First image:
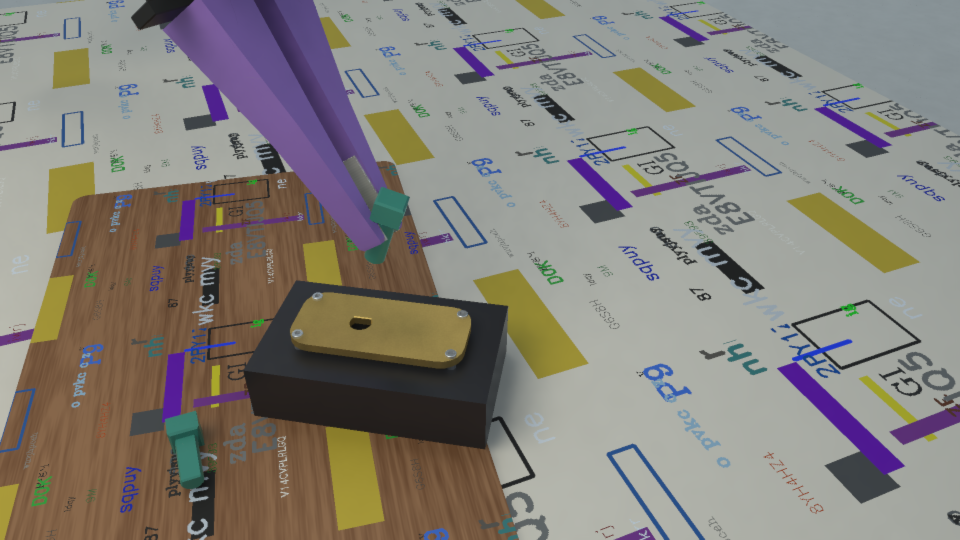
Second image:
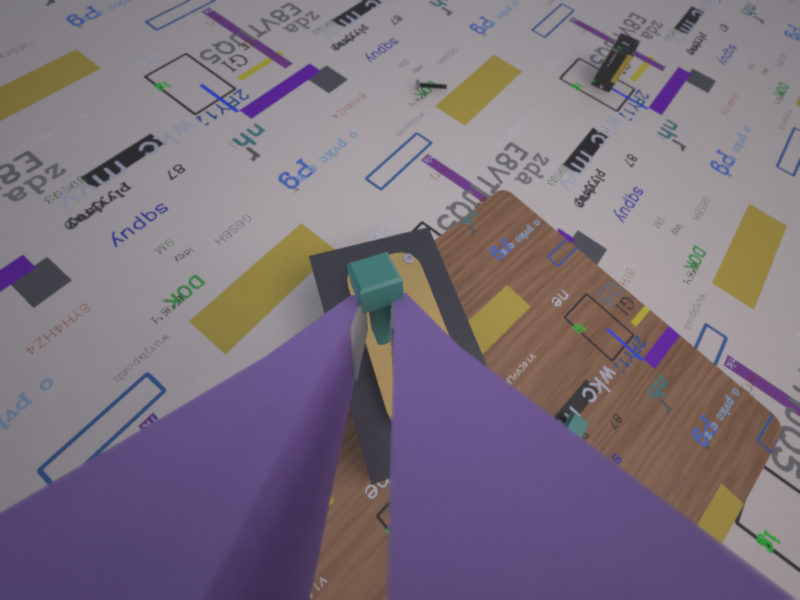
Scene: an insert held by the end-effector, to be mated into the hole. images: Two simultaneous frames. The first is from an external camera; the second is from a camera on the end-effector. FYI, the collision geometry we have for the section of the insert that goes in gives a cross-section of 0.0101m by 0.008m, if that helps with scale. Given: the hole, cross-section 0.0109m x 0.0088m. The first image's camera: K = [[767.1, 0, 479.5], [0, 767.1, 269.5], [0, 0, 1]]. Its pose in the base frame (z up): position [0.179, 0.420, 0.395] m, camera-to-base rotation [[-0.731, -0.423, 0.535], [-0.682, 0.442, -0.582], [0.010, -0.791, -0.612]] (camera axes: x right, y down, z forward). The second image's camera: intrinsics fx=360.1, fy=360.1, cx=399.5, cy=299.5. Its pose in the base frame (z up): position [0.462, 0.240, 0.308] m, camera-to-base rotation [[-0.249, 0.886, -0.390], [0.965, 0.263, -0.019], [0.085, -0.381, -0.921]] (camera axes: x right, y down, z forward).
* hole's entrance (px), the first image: (360, 321)
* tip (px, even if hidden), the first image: (374, 258)
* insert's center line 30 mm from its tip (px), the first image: (389, 210)
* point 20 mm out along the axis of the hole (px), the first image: (356, 290)
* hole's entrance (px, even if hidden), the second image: (412, 354)
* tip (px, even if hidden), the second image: (381, 335)
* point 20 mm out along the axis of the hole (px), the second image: (417, 342)
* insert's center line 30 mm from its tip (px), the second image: (375, 285)
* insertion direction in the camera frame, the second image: [-0.09, 0.38, 0.92]
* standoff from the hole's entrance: 2.95 cm
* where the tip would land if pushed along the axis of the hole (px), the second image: (379, 353)
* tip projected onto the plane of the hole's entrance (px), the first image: (378, 304)
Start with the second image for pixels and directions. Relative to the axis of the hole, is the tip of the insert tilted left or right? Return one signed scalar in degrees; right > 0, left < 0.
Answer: 6.2
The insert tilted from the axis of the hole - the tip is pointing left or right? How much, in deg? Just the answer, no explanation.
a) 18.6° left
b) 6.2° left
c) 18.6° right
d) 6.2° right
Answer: d
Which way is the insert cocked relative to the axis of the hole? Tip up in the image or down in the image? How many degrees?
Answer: down, 16.7°
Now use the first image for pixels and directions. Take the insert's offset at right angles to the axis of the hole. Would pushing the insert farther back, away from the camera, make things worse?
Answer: Yes
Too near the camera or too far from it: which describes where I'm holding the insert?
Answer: Too far from it.
